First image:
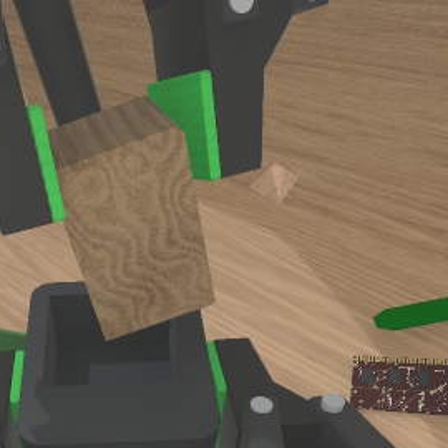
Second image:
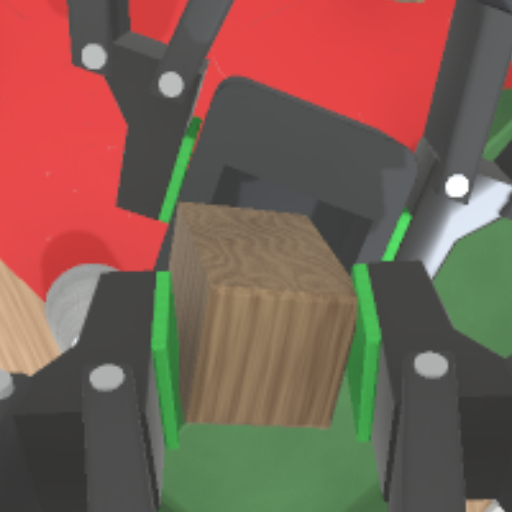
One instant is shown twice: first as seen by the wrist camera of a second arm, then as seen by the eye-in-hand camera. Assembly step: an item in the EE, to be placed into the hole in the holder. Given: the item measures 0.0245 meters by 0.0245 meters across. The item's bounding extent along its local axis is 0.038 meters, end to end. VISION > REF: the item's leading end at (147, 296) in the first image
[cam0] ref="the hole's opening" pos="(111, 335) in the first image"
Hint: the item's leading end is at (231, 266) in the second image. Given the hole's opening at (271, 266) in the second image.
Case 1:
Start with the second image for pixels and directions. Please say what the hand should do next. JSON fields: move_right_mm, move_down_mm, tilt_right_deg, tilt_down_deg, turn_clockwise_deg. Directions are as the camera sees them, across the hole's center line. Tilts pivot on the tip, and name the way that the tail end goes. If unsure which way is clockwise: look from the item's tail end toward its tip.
{"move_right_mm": 8.1, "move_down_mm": 2.8, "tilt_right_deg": -11, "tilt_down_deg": -10, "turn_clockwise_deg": 11}
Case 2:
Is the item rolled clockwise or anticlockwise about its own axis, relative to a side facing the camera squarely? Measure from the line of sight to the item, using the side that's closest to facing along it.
clockwise
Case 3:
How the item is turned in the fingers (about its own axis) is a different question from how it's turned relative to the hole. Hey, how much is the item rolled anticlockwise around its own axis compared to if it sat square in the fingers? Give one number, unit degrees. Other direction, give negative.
-12
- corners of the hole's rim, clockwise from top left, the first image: (49, 295), (171, 290), (184, 381), (42, 386)
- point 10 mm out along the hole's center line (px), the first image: (110, 303)
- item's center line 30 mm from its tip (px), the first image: (112, 169)
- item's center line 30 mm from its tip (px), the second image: (264, 341)
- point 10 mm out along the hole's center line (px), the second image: (273, 278)
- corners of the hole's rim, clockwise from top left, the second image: (224, 164), (373, 220), (314, 360), (172, 310)
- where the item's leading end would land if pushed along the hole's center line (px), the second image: (231, 253)
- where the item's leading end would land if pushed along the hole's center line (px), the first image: (146, 333)
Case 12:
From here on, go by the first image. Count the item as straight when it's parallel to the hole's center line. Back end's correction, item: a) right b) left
a
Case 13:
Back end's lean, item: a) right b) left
b
